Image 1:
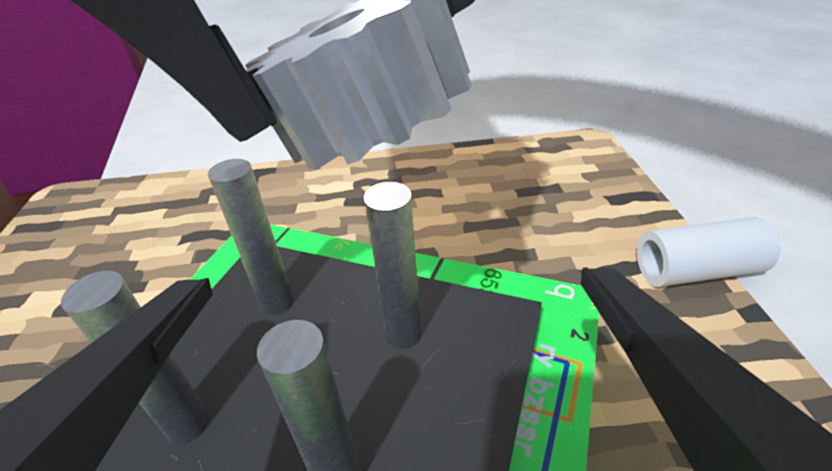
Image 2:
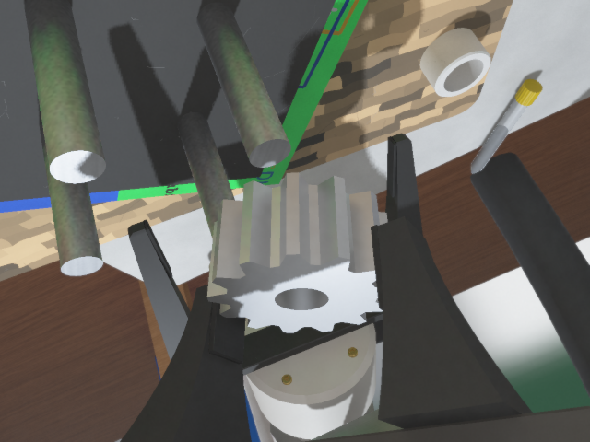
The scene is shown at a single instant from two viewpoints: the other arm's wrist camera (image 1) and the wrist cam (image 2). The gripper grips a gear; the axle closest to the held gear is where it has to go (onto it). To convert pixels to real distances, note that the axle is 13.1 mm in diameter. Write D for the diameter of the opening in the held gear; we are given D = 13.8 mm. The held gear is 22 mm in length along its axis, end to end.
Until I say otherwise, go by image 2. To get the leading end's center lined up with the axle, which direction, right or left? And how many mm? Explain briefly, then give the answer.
Leading end at [300, 225], axle at [270, 153]
Gap along the axis ≈ 25.4 mm
Pushed straight on, it lands at [271, 155]
Its miss has a component of 0.7 px right
Scale that way ≈ 3.34 px/mm
Offset = 0.7 / 3.34 = 0.2 mm
Final answer: 0.2 mm left
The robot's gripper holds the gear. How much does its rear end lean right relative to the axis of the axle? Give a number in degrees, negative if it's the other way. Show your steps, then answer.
Leading end at [300, 225]
20 mm back along its center line: [301, 291]
If it were straight, that would be at [327, 289]
The difference has a component of 23.9 px left
At about 3.87 px/mm, that's 23.9 / 3.87 = 6.2 mm
Its rear end leans asin(6.2 / 20) = 18° that way, so its leading end points right
Final answer: -18
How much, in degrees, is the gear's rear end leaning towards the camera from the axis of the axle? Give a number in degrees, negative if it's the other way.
9
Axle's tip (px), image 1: [387, 195]
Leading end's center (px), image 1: [379, 113]
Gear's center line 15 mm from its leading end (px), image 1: [351, 54]
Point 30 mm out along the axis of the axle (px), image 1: [376, 93]
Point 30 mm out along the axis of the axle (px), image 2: [305, 238]
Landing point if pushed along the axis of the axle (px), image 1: [388, 197]
